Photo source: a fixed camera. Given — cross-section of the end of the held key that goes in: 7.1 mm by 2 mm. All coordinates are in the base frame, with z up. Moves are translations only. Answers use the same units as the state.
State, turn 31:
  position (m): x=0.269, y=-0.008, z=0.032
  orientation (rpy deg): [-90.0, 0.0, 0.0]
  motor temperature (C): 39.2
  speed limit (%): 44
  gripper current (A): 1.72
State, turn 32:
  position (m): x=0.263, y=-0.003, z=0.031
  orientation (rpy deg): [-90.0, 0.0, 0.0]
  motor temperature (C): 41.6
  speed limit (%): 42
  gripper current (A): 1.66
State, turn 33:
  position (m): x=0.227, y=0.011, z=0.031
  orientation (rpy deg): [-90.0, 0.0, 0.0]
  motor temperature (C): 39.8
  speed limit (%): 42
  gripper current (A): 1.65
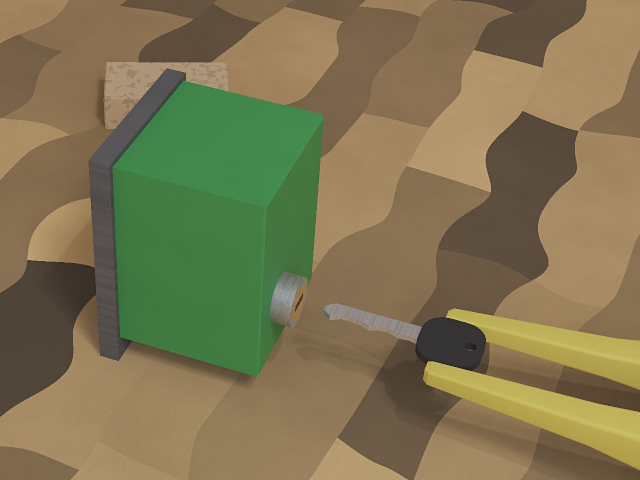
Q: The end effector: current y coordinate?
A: 0.011 m

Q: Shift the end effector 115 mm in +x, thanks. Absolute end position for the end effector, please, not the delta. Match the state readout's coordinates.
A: x=0.342, y=0.011, z=0.031
